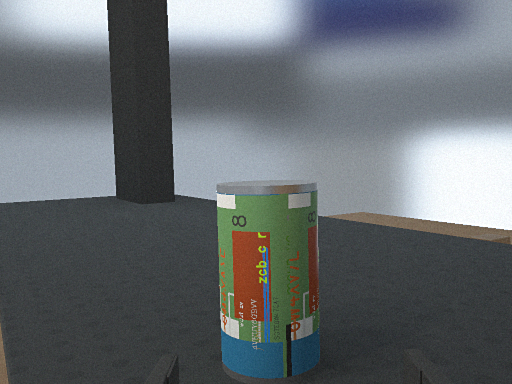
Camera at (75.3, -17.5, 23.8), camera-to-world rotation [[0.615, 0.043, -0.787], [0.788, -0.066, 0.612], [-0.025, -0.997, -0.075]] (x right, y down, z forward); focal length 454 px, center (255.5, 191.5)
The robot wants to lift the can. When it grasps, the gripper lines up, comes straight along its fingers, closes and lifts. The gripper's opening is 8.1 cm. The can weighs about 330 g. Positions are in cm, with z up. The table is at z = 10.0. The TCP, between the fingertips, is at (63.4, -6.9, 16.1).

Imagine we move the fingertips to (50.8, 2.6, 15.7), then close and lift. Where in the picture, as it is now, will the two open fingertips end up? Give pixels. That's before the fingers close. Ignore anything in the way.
(213, 274) and (327, 272)

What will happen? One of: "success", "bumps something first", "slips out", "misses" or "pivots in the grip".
success

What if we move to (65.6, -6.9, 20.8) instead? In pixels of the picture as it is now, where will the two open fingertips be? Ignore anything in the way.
(205, 256) and (461, 250)

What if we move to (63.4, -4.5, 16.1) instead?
(232, 355) and (438, 351)
